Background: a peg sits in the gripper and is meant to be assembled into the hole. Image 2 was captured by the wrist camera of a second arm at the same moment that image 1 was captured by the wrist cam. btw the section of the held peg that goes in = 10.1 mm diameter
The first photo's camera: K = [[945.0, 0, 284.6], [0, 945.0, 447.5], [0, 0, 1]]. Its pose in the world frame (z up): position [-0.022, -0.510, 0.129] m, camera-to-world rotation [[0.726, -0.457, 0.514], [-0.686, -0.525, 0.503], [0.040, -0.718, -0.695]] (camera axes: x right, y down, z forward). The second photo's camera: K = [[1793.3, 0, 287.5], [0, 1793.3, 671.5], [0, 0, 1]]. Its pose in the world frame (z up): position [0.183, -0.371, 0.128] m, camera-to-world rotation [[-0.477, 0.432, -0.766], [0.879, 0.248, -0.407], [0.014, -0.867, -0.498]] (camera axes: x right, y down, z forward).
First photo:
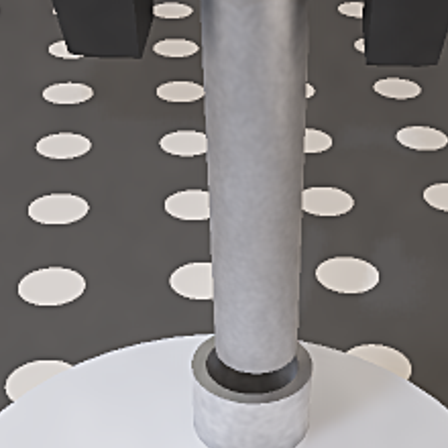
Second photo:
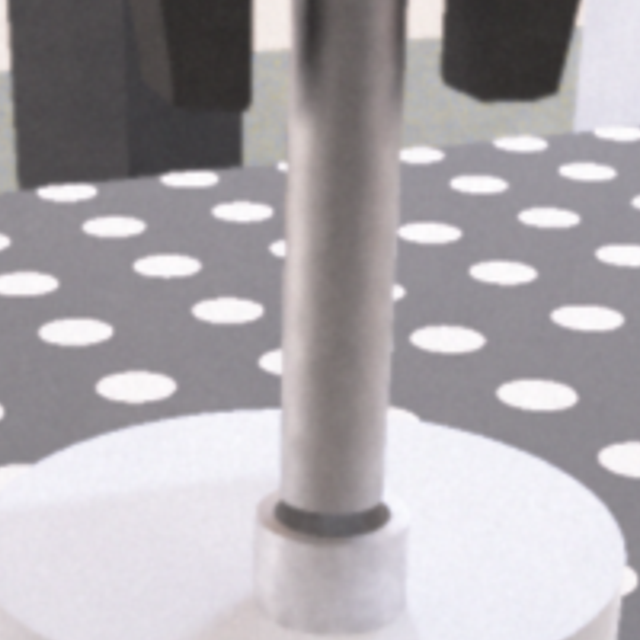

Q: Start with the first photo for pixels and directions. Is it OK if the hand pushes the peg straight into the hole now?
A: Not yet. Shift the peg 0.6 mm toward the viewer. Then slide it straight in.
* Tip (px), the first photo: [256, 346]
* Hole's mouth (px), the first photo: [252, 363]
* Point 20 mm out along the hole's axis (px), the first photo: [255, 222]
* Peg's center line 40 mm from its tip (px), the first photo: [255, 16]
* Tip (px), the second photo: [331, 493]
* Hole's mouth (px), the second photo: [332, 512]
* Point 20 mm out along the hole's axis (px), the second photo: [338, 314]
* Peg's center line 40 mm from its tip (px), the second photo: [347, 61]
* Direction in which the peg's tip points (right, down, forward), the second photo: [-0.02, 0.89, 0.46]
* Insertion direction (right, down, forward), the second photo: [-0.01, 0.87, 0.50]
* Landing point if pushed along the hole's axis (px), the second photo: [330, 515]
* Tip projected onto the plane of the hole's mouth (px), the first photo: [255, 360]
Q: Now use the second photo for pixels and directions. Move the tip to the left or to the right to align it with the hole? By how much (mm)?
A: Right, 0.2 mm
